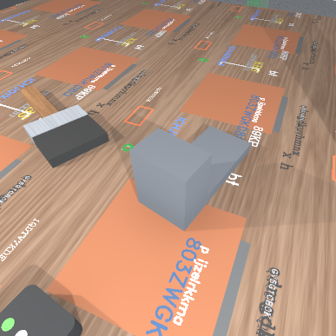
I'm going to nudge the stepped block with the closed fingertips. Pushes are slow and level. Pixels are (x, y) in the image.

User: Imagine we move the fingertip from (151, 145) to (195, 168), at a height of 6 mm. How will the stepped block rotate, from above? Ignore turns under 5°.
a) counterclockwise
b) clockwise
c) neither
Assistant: b
